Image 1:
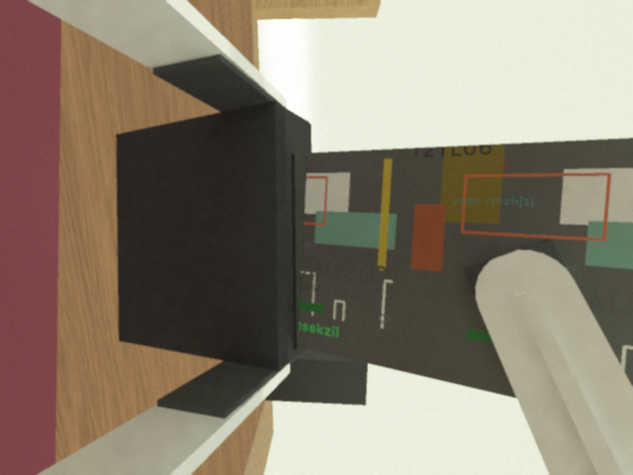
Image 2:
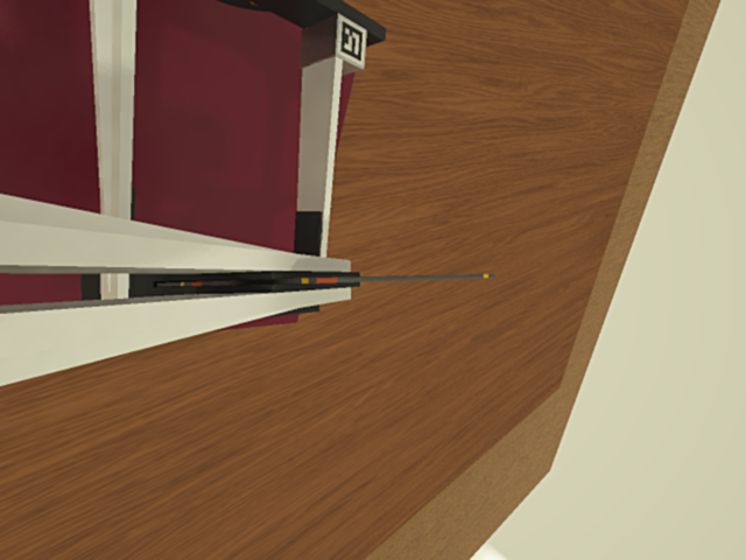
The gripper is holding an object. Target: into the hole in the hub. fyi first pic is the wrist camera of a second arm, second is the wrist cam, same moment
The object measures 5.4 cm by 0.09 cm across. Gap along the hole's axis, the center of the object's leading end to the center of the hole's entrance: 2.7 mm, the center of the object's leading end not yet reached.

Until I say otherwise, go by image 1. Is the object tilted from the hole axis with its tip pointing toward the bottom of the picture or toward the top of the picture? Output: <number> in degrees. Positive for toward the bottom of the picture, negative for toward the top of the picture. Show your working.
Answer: Tip at (302, 250)
50 mm back along its center line: (506, 269)
If it were straight, that would be at (506, 252)
The difference has a component of 17.2 px toward the bottom of the picture
At about 4.65 px/mm, that's 17.2 / 4.65 = 3.7 mm
Its back end leans asin(3.7 / 50) = 4° that way, so its tip points toward the top of the picture
=> -4

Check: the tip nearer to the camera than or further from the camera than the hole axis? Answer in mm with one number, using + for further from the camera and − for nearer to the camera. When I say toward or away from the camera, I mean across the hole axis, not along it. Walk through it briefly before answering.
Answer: Image 1: tip at (302, 250), hole at (294, 251)
Image 2: tip at (239, 282), hole at (234, 282)
Let g be the gap along the axis, d the offset away from image 1's camera, and s the offset downward in image 1
s ≈ -0.3 mm
In image 1 it looks 2.4 mm out along the axis: 0.87 g + 0.5 d = 2.4
In image 2 it looks 0.2 mm across the axis (down is positive): 1.0 d - 0.05 s = 0.2
Solving: g = 2.7 mm, d = 0.2 mm
=> 0.2
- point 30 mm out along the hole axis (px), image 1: (401, 252)
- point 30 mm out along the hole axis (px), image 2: (283, 281)
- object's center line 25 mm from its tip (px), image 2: (274, 281)
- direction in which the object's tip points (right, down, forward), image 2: [-0.68, 0.02, 0.73]
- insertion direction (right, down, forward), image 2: [-0.73, 0.02, 0.68]
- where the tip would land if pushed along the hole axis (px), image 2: (235, 282)
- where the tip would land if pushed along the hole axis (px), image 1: (294, 250)
